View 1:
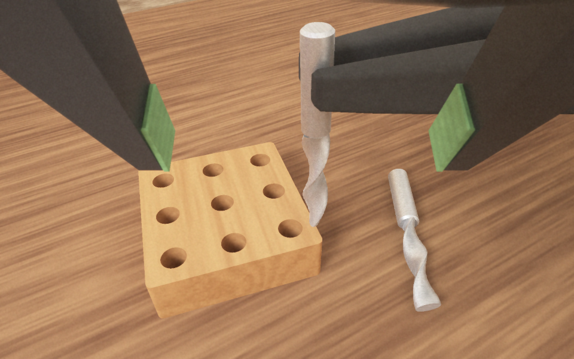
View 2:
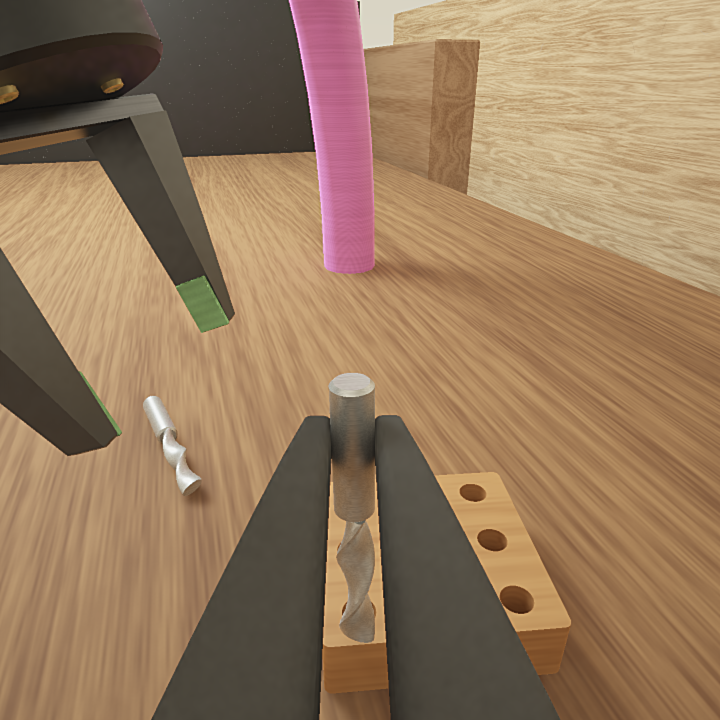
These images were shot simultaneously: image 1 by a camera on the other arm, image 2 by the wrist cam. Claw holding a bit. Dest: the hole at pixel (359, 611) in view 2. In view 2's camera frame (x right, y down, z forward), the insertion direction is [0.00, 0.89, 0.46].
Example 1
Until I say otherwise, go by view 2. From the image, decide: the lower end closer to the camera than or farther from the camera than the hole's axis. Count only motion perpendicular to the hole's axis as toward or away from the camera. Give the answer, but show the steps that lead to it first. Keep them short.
View 2: lower end at (357, 633), hole at (359, 611)
View 1: lower end at (314, 217), hole at (290, 228)
Let g be the gap along the axis, d the offset away from view 2's camera, and s the offset to the right in view 2
s ≈ -0.6 mm
In view 2 it looks -5.9 mm out along the axis: 0.61 g + 0.79 d = -5.9
In view 1 it looks 4.5 mm out along the axis: 0.66 g - 0.16 d + 0.73 s = 4.5
Solving: g = 4.8 mm, d = -11.2 mm
Answer: Closer

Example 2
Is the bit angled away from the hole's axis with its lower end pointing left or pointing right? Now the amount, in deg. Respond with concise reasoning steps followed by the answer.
Lower end at (357, 633)
50 mm back along its center line: (354, 502)
If it were straight, that would be at (356, 505)
The difference has a component of 2.6 px left
At about 3.87 px/mm, that's 2.6 / 3.87 = 0.7 mm
Its top leans asin(0.7 / 50) = 1° that way, so its lower end points right
Answer: Right, 1 degree

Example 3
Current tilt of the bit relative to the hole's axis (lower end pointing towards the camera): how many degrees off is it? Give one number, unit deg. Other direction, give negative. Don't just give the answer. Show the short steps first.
Lower end at (357, 633)
50 mm back along its center line: (354, 502)
If it were straight, that would be at (356, 505)
The difference has a component of 3.7 px farther from the camera
At about 2.69 px/mm, that's 3.7 / 2.69 = 1.4 mm
Its top leans asin(1.4 / 50) = 2° that way, so its lower end points closer to the camera
Answer: 2
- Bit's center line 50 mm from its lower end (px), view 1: (316, 124)
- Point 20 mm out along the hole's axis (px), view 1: (289, 196)
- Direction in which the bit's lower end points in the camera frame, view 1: [0.05, 0.74, 0.67]
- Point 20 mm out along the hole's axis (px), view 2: (359, 567)
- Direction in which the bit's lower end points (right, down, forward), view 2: [0.02, 0.90, 0.43]
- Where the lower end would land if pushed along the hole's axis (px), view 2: (357, 643)
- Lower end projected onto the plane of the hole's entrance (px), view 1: (314, 224)

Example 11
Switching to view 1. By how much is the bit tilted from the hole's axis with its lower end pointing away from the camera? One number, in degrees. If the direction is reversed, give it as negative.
1
